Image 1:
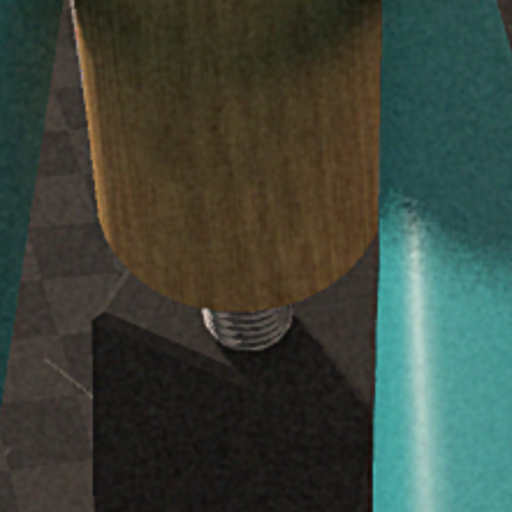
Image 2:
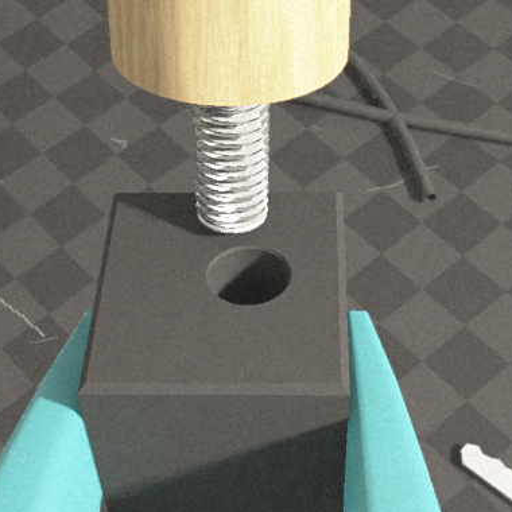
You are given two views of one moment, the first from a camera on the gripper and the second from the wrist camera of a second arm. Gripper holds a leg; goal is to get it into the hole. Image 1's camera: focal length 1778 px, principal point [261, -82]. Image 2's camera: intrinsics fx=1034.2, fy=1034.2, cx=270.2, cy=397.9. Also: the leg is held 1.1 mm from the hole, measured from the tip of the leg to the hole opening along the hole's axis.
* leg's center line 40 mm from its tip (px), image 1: [234, 85]
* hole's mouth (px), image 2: [248, 274]
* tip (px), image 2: [232, 214]
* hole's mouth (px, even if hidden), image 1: [268, 243]
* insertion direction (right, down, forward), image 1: [-0.06, 0.76, 0.65]
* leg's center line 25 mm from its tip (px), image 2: [229, 40]
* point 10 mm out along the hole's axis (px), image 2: [245, 216]
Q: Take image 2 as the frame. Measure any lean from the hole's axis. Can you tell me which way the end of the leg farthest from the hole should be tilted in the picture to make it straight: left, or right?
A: Left
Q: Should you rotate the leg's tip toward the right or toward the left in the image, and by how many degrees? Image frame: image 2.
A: Toward the right, 3°
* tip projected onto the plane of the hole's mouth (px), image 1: [248, 320]
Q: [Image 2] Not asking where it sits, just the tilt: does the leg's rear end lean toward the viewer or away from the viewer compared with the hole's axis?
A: away
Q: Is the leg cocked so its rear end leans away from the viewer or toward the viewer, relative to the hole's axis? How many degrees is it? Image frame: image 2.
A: away, 7°
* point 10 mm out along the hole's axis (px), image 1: [273, 185]
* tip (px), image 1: [248, 313]
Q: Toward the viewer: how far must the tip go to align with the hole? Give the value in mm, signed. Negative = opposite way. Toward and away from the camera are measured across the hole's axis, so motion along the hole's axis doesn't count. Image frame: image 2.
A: +10.9
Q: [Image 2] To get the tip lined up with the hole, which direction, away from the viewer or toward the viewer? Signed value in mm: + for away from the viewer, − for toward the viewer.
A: -10.9
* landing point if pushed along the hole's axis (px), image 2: [232, 221]
